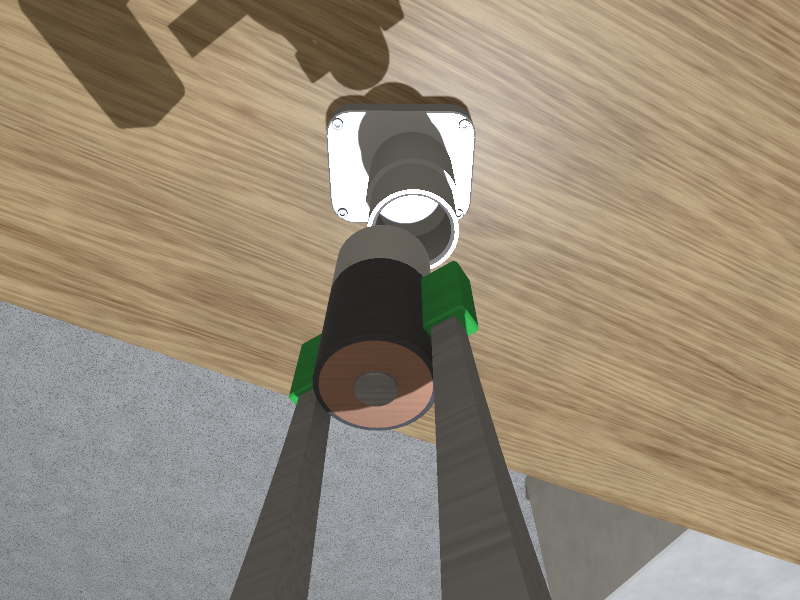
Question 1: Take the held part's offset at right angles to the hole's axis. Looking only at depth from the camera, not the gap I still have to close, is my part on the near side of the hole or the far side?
It's on the near side.

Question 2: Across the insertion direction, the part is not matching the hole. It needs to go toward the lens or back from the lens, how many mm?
Back from the lens, 13 mm.

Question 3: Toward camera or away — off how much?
13 mm toward the camera.

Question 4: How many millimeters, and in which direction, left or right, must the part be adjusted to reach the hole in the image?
9 mm, right
